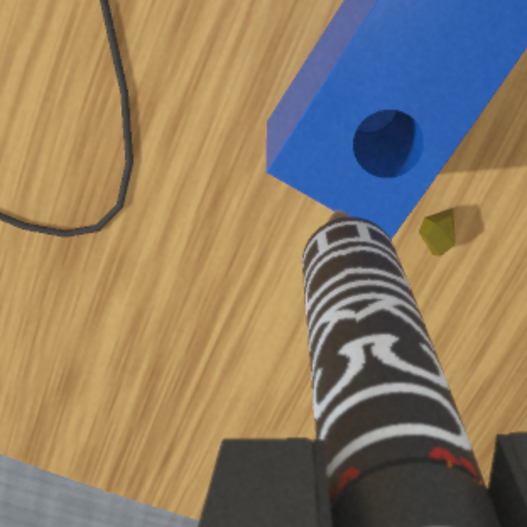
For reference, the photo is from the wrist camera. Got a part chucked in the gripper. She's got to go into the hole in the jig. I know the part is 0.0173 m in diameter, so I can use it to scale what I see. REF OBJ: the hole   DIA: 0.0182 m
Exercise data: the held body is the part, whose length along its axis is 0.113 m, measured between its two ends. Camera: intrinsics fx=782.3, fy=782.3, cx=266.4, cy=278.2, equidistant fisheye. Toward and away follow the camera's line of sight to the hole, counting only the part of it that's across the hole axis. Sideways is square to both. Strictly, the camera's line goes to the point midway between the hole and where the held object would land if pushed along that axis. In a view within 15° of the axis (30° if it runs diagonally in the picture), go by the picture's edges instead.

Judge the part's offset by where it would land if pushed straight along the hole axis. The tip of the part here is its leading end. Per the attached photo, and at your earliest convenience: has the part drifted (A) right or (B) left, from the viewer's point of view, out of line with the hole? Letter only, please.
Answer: B
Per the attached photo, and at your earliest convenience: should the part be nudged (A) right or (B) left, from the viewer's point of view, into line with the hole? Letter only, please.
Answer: A
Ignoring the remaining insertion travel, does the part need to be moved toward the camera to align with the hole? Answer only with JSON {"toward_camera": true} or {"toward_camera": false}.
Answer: {"toward_camera": true}
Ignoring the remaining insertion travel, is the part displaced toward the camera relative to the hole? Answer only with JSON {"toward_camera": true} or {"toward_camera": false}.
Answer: {"toward_camera": false}
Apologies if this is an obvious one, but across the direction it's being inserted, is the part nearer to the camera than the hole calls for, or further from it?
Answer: further
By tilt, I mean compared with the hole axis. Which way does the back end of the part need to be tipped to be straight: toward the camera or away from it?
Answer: The back end needs to be tipped away from the camera.
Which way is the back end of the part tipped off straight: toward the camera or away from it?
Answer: The back end is tipped toward the camera.
